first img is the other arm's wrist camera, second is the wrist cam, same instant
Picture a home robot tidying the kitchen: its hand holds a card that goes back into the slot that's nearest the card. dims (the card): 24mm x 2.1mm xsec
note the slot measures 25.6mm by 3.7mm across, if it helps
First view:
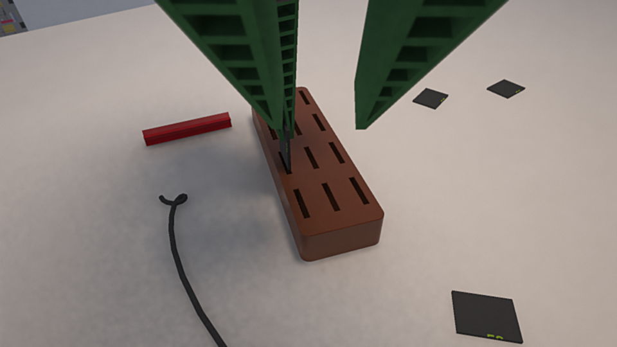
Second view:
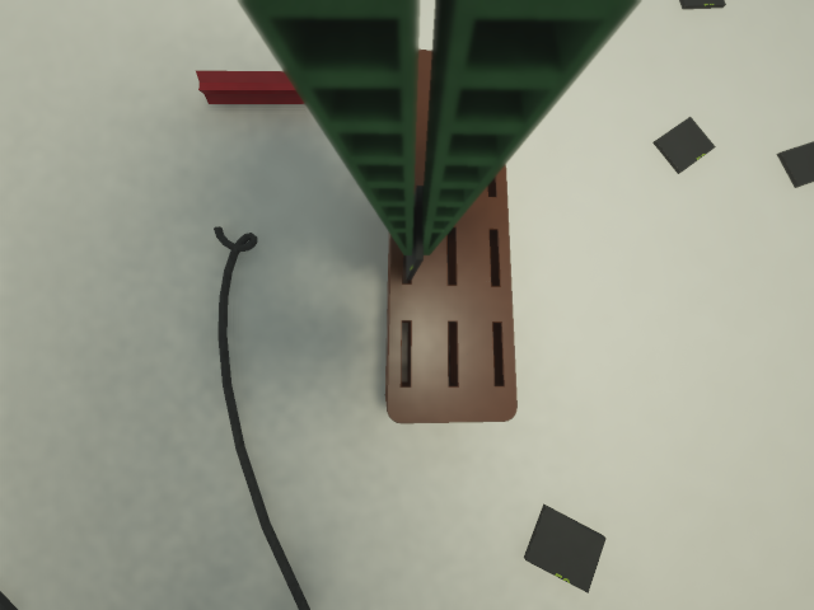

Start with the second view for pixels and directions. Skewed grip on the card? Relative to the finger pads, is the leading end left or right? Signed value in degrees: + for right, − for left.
-6
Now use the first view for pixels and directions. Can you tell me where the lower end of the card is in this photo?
[285, 159]
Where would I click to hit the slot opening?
[284, 162]
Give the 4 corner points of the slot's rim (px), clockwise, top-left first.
[278, 151], [283, 150], [292, 173], [287, 174]
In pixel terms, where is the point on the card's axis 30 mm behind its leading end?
[283, 122]
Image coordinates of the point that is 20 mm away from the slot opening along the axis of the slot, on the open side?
[283, 138]
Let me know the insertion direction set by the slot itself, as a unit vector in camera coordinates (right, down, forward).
[0.01, 0.75, 0.66]
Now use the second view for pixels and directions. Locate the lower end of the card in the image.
[409, 251]
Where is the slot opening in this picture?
[407, 253]
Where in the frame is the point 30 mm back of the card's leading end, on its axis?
[419, 224]
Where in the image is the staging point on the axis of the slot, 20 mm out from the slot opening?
[412, 238]
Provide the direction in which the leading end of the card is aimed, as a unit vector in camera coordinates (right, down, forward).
[-0.10, 0.16, 0.98]
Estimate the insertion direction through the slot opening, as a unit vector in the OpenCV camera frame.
[-0.10, 0.16, 0.98]
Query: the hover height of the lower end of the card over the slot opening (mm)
2.6 mm
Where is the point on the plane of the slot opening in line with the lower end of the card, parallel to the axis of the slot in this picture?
[408, 253]
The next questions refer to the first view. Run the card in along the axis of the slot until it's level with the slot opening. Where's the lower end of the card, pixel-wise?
[285, 161]
